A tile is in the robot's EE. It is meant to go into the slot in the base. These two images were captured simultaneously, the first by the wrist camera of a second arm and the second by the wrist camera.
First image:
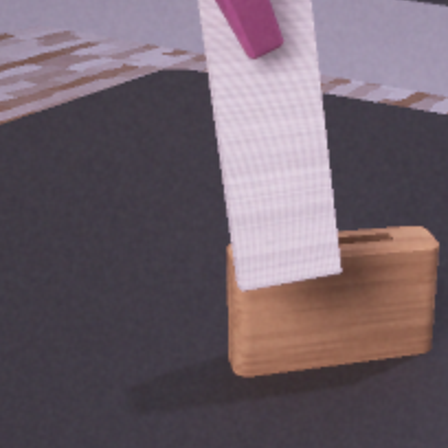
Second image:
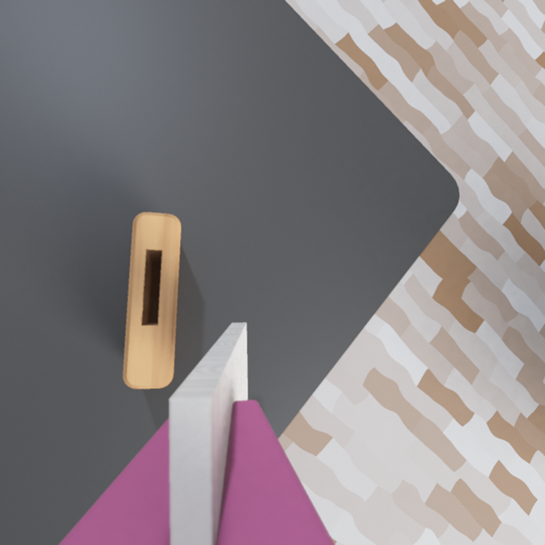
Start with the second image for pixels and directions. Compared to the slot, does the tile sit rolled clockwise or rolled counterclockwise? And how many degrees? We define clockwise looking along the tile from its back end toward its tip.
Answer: Counterclockwise, 3°
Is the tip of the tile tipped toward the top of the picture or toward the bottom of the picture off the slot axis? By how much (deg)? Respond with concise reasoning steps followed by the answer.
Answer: Tip at (239, 360)
50 mm back along its center line: (226, 401)
If it were straight, that would be at (272, 384)
The difference has a component of 15.7 px toward the bottom of the picture
At about 4.19 px/mm, that's 15.7 / 4.19 = 3.7 mm
Its back end leans asin(3.7 / 50) = 4° that way, so its tip points toward the top of the picture
So: Up, 4°
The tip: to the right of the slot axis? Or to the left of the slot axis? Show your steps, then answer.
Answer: Tip at (239, 360), slot at (152, 287)
Gap along the axis ≈ 4.1 mm
Pushed straight in, it lands at (238, 358)
Its miss has a component of 87.7 px right
Scale that way ≈ 2.71 px/mm
Offset = 87.7 / 2.71 = 32.4 mm
So: Right
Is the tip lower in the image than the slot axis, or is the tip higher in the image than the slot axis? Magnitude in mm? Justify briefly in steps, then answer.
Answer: Tip at (239, 360), slot at (152, 287)
Gap along the axis ≈ 4.1 mm
Pushed straight in, it lands at (238, 358)
Its miss has a component of 72.1 px toward the bottom of the picture
Scale that way ≈ 2.69 px/mm
Offset = 72.1 / 2.69 = 26.8 mm
So: Lower, 26.8 mm
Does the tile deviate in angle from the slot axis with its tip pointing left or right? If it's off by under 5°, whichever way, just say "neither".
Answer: Right
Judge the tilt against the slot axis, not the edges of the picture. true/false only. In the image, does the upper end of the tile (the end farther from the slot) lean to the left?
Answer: true
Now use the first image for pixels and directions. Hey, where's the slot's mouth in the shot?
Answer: (348, 239)
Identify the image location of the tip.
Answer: (290, 280)
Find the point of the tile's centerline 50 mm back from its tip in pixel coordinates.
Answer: (267, 96)
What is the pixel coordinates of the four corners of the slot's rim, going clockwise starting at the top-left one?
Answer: (302, 239), (388, 232), (393, 239), (306, 246)
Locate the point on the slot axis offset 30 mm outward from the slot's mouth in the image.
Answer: (351, 148)
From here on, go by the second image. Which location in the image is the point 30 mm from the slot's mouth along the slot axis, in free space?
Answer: (146, 281)
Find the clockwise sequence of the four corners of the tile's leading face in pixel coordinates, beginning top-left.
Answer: (232, 322), (246, 322), (247, 397), (233, 397)
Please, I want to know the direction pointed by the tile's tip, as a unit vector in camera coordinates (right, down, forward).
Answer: [-0.02, 0.04, 1.00]
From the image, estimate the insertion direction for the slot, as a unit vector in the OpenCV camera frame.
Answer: [-0.25, 0.11, 0.96]
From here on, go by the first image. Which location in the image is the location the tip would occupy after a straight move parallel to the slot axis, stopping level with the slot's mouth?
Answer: (290, 293)
